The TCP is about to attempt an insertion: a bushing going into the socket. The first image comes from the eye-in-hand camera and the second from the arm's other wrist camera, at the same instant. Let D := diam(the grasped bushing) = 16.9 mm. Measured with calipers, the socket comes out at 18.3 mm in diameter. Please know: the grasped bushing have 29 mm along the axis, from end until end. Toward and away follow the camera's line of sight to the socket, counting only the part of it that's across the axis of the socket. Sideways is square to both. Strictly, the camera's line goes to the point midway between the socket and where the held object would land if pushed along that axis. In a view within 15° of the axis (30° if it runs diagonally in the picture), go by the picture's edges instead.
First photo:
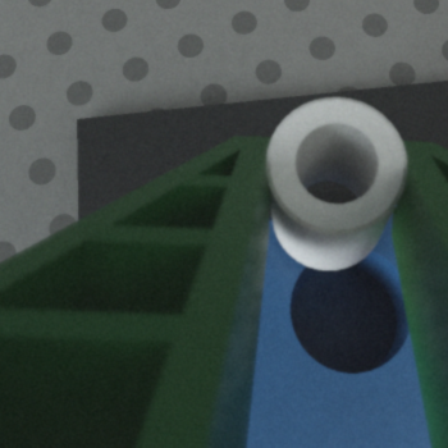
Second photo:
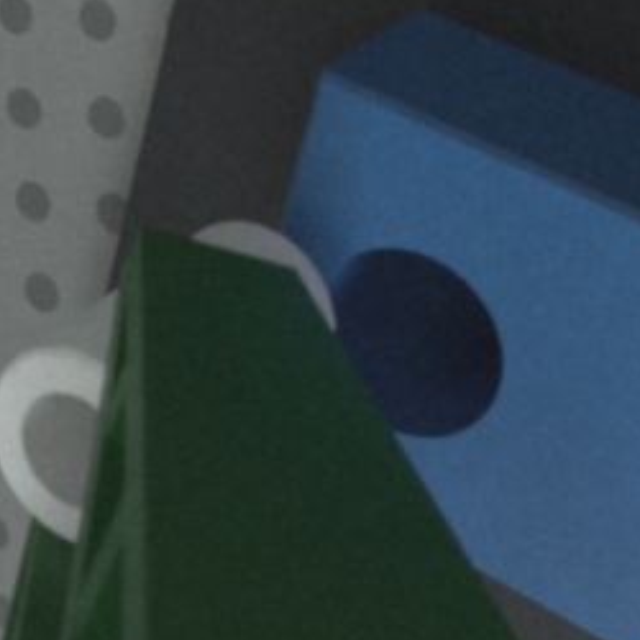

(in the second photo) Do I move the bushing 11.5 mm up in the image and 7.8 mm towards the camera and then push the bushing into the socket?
Not yet. That move goes the wrong way. Move the bushing 11.5 mm down in the image and 7.8 mm towards the camera. Then guide it straight in.
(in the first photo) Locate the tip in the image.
(328, 213)
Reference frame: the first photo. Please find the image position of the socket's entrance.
(351, 308)
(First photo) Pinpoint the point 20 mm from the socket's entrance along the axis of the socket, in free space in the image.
(360, 292)
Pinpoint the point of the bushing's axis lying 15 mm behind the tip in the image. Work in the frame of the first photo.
(332, 190)
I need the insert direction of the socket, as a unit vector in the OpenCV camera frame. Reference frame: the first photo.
[0.01, 0.37, 0.93]
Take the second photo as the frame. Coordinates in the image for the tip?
(251, 308)
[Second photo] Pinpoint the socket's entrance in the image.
(406, 343)
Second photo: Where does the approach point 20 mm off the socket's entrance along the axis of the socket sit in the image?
(306, 442)
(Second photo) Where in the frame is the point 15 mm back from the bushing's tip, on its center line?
(167, 376)
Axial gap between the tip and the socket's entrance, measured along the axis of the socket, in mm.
3.9 mm
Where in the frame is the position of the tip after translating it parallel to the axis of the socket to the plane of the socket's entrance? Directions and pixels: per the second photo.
(271, 292)
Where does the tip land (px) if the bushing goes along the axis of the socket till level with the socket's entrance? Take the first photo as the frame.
(327, 218)
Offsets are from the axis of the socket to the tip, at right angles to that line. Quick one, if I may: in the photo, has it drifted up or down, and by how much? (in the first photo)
Up, 13.5 mm
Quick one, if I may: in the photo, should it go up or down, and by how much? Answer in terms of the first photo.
Down, 13.5 mm
